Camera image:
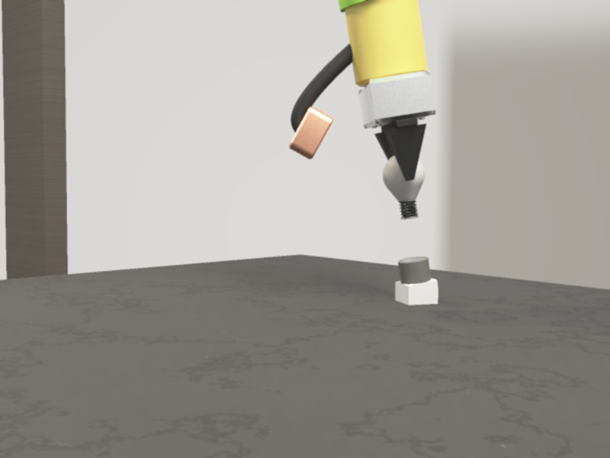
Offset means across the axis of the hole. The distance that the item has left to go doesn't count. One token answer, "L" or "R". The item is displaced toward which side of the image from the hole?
R
